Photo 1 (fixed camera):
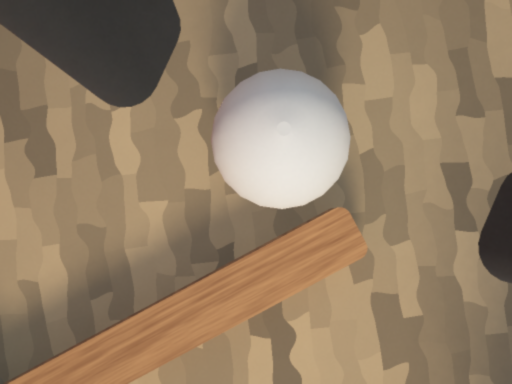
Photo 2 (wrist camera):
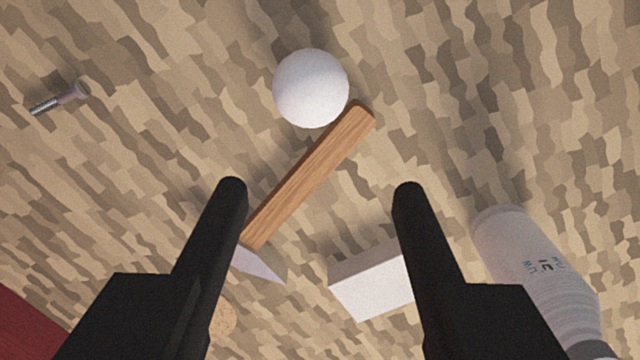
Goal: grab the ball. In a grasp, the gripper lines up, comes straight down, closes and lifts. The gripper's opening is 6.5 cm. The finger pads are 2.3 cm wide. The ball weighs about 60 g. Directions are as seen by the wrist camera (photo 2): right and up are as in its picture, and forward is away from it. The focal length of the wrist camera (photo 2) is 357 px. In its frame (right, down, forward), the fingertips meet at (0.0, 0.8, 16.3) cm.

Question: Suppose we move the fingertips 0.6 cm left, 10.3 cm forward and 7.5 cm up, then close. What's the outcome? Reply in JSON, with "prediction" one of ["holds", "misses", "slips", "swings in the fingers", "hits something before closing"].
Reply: {"prediction": "holds"}
